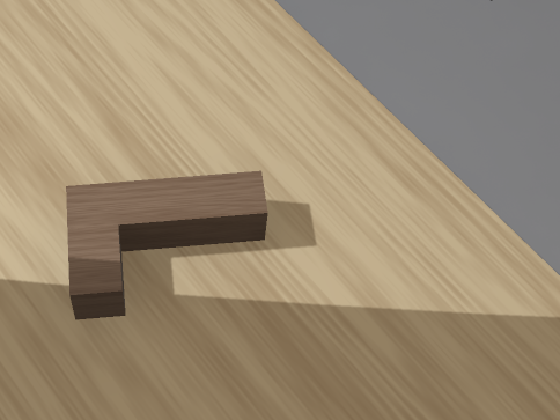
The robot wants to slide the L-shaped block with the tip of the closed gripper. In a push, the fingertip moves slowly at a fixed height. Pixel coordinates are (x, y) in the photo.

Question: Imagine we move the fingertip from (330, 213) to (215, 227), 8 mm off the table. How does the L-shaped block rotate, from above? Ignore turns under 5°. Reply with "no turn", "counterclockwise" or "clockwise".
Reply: no turn
